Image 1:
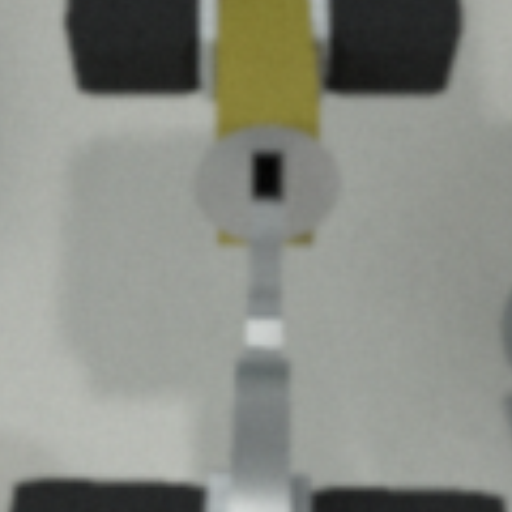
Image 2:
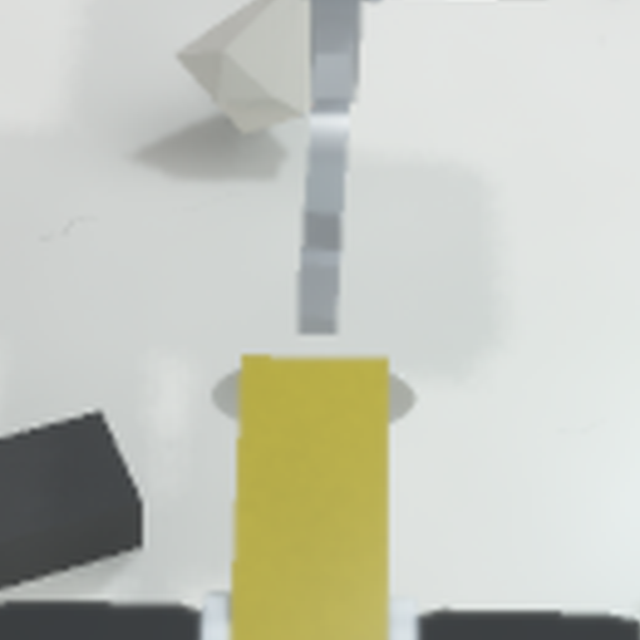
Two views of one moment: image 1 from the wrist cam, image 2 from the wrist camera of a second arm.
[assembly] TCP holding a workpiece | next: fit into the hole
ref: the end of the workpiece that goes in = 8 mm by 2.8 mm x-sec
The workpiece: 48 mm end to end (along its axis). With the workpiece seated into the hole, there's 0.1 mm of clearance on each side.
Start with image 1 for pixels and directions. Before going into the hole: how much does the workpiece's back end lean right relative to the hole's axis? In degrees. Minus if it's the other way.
-2
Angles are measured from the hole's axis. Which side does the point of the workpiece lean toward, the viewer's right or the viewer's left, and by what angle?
The viewer's right, 2°
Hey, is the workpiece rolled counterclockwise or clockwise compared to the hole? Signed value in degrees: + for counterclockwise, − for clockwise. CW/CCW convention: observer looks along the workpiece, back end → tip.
0
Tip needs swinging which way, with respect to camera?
Away from the camera.
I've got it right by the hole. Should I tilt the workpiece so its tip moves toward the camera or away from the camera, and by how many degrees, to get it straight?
Tip away from the camera, 3°
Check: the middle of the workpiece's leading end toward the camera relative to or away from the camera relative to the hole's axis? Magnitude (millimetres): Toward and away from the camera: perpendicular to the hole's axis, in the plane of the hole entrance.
Toward, 1.4 mm
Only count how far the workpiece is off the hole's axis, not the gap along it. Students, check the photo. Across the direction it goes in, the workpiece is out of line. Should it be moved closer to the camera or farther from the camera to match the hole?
Farther
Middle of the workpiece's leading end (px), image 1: (267, 208)
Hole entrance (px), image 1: (267, 186)
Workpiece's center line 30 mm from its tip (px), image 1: (259, 479)
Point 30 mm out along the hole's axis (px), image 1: (275, 429)
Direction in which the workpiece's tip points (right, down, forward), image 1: [0.03, -0.75, 0.66]
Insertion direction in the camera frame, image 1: [-0.02, -0.72, 0.70]
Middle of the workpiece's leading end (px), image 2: (316, 326)
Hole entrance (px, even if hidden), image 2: (313, 399)
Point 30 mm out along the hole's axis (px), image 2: (321, 33)
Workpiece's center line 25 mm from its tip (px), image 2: (336, 34)
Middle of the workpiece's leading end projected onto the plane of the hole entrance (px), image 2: (315, 391)
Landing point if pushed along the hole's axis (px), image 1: (266, 174)
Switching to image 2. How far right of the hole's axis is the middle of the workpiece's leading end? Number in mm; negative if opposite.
0.1
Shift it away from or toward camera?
Away
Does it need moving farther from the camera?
Yes.
